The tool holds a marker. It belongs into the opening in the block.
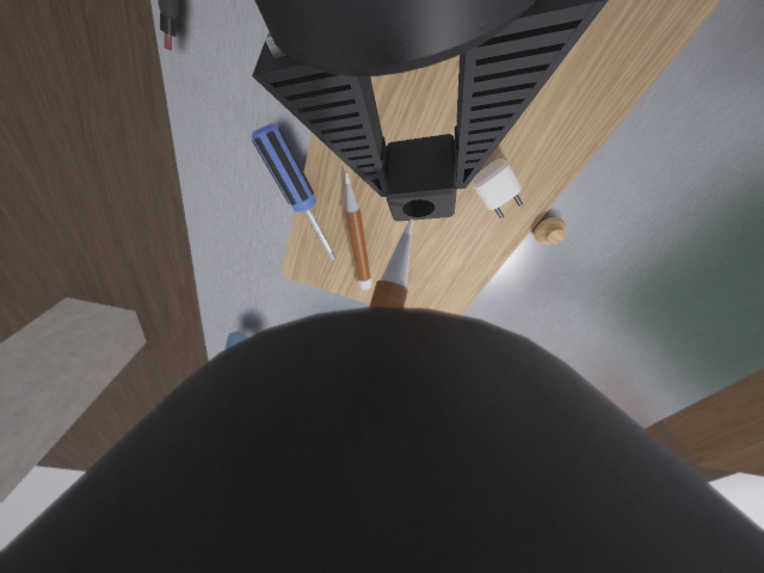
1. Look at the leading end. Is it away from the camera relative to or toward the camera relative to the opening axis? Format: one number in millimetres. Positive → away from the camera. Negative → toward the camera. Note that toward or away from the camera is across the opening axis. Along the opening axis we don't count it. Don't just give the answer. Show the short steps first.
Leading end at (411, 219), opening at (418, 208)
Gap along the axis ≈ 7.7 mm
Pushed straight in, it lands at (411, 205)
Its miss has a component of 3.8 px toward the camera
Scale that way ≈ 1.1 px/mm
Offset = 3.8 / 1.1 = 3.5 mm
=> -3.5
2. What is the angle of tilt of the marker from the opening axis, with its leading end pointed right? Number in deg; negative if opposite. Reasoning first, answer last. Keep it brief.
Leading end at (411, 219)
30 mm back along its center line: (395, 277)
If it were straight, that would be at (411, 279)
The difference has a component of 16.4 px left
At about 2.21 px/mm, that's 16.4 / 2.21 = 7.4 mm
Its back end leans asin(7.4 / 30) = 14° that way, so its leading end points right
=> +14
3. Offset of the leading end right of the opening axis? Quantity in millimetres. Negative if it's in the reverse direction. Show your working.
Leading end at (411, 219), opening at (418, 208)
Gap along the axis ≈ 7.7 mm
Pushed straight in, it lands at (411, 205)
Its miss has a component of 7.5 px left
Scale that way ≈ 2.04 px/mm
Offset = 7.5 / 2.04 = 3.7 mm
=> -3.7
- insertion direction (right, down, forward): [0.02, -0.96, 0.27]
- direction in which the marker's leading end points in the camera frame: [0.27, -0.93, 0.24]
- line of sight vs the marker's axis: 61 degrees
